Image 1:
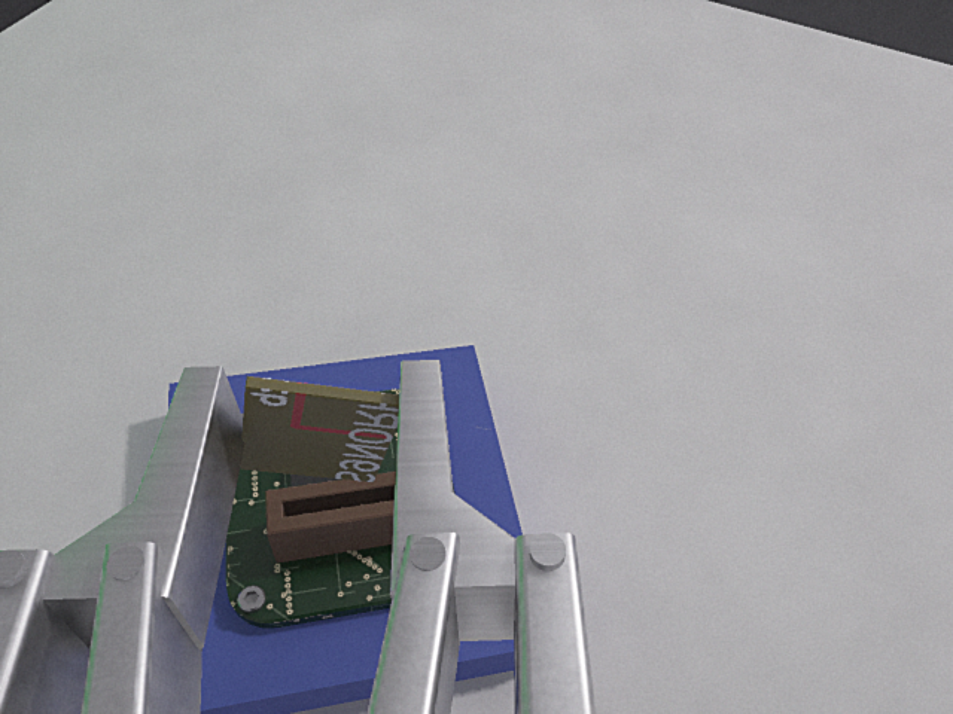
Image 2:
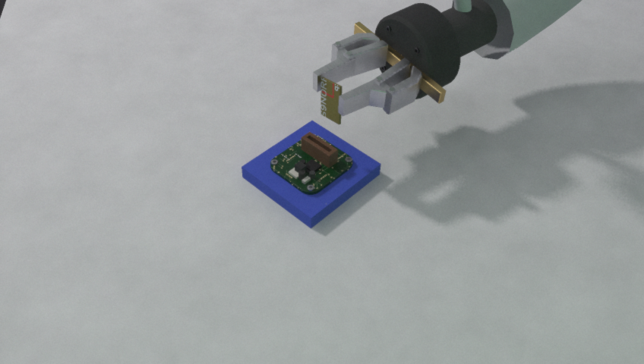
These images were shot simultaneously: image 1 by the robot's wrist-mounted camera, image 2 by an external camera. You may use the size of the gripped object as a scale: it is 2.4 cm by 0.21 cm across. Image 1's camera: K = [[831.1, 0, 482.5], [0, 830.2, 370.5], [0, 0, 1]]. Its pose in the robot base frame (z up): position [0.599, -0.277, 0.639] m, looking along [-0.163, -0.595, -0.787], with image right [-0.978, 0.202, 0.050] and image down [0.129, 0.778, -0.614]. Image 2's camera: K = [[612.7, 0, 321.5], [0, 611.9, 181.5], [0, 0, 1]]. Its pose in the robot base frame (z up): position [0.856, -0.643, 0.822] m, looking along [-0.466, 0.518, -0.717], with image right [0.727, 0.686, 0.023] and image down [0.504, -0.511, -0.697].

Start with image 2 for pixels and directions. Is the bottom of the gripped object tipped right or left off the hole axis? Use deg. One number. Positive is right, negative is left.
+1

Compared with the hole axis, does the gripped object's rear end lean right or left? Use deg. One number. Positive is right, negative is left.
-1

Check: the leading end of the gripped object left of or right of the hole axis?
Right

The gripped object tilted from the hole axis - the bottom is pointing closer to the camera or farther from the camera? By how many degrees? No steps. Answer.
Closer, 15°

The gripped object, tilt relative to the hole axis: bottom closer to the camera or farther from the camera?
Closer

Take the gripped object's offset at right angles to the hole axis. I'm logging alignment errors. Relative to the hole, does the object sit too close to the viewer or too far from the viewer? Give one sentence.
It sits too far from the viewer.

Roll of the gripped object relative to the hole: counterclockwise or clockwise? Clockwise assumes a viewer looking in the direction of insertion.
Clockwise

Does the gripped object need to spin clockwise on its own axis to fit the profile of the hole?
No
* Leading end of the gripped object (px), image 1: (308, 470)
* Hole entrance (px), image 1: (343, 499)
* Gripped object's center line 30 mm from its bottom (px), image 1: (326, 397)
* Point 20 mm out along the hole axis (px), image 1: (334, 449)
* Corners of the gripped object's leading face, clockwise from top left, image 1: (241, 458), (373, 472), (373, 482), (240, 469)
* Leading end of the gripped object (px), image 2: (330, 119)
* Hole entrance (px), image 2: (319, 143)
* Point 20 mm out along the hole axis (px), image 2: (319, 124)
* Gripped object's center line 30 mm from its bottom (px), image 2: (331, 83)
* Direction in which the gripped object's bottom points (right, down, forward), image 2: [-0.01, 0.86, 0.51]
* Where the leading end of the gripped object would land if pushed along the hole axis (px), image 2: (329, 142)
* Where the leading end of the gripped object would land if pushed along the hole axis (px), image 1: (322, 532)
